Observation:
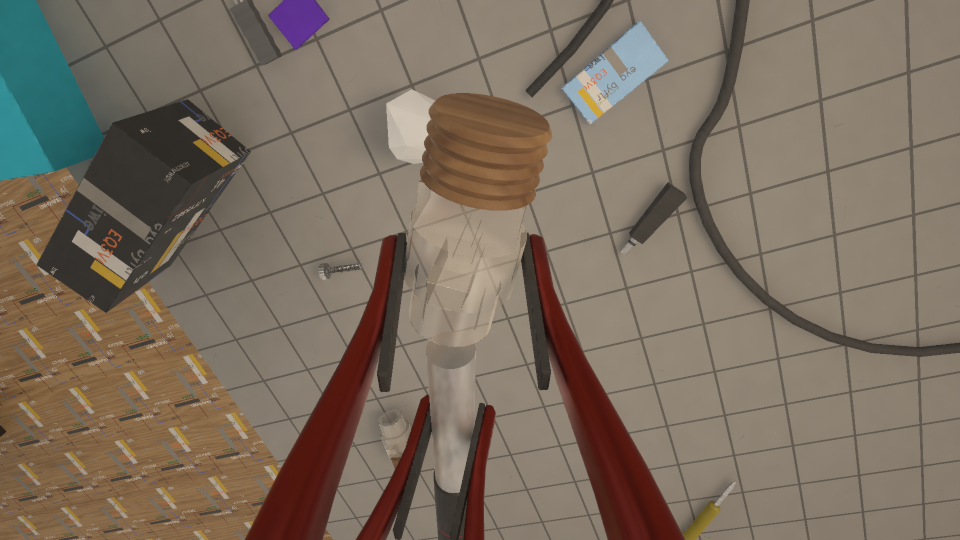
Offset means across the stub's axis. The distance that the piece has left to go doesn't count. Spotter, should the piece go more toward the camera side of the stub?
Yes

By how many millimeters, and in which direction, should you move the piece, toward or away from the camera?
2.1 mm toward the camera

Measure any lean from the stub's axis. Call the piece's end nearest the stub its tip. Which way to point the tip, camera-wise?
Away from the camera.

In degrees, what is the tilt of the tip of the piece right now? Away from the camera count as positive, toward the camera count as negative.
-4.7°

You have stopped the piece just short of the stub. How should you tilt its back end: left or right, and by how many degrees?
Left, 10.3°

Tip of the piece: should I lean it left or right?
Right.

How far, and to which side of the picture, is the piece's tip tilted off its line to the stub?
10.3° to the left
